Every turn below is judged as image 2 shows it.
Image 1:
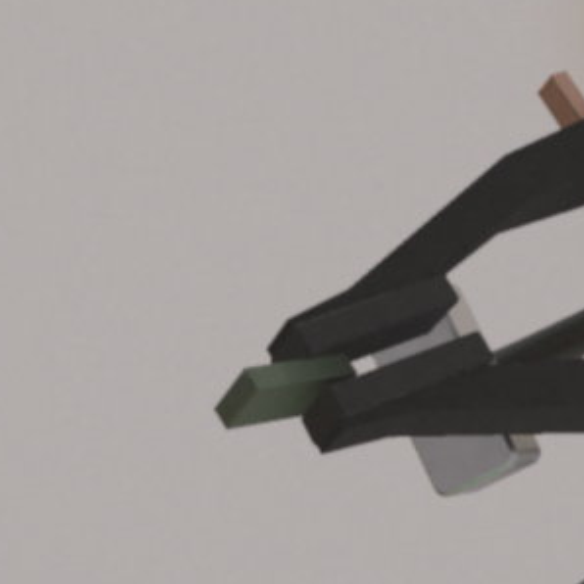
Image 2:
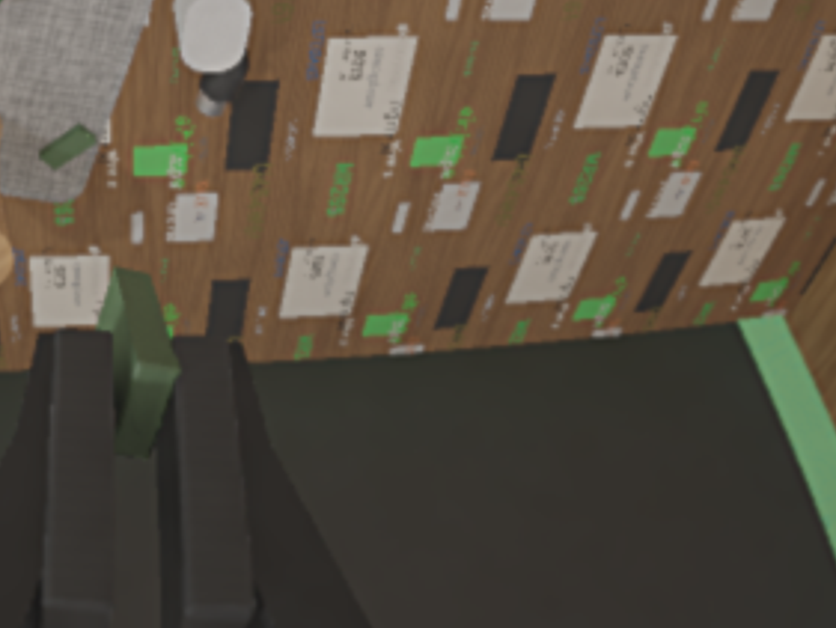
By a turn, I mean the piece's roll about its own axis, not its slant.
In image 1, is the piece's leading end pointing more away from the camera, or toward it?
Toward

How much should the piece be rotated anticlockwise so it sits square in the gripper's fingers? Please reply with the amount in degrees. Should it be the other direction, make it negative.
10
